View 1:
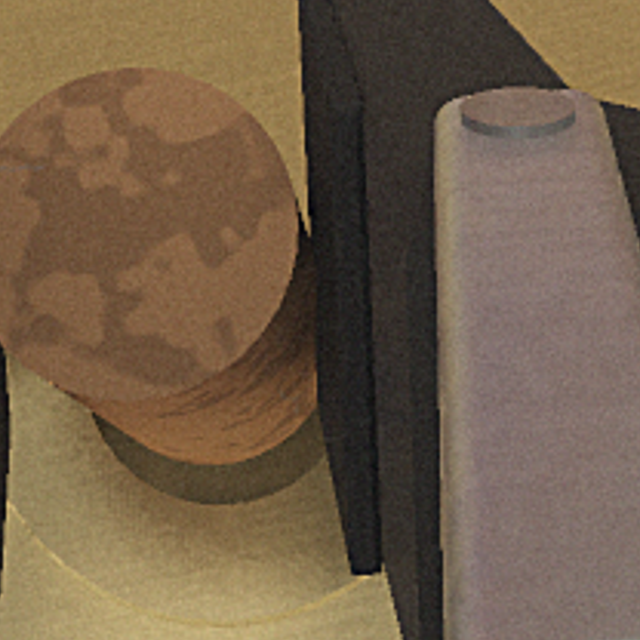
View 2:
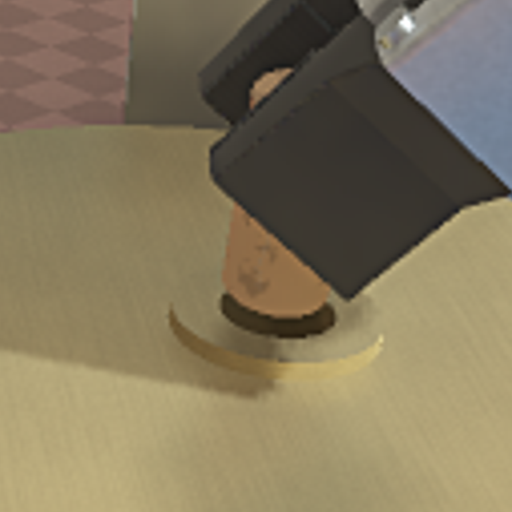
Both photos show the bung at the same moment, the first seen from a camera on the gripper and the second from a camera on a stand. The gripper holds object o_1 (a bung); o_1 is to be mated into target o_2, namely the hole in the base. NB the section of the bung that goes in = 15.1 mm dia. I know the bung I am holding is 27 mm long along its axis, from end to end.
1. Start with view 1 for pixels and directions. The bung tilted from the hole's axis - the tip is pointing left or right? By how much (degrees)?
right, 8.3°
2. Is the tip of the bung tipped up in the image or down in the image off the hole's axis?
up
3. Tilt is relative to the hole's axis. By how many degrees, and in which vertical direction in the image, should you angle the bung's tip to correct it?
3.1° down
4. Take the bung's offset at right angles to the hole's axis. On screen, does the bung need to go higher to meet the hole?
No
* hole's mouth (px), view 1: (218, 369)
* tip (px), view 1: (211, 338)
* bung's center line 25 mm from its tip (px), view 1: (137, 241)
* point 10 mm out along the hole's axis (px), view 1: (219, 326)
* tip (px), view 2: (275, 284)
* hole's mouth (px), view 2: (277, 309)
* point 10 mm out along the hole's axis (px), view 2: (287, 241)
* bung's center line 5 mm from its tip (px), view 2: (282, 252)
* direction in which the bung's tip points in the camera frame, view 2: [-0.13, 0.75, 0.64]
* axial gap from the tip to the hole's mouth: 3.9 mm
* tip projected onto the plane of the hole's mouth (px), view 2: (271, 310)
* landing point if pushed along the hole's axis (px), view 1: (211, 355)
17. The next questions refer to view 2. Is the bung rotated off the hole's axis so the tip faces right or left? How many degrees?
left, 3.8°
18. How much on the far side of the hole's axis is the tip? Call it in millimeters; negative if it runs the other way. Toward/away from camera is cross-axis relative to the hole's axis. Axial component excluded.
-0.5
